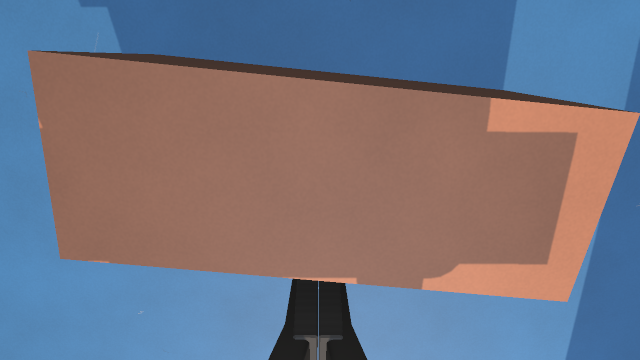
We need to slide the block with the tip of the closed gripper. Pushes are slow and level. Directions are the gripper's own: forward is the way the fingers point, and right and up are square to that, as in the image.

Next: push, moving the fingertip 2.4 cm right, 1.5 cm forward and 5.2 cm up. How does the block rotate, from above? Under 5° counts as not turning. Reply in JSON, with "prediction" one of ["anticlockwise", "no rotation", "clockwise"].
{"prediction": "anticlockwise"}

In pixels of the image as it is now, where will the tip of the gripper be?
(393, 125)

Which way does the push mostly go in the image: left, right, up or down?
up

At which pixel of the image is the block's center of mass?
(327, 157)
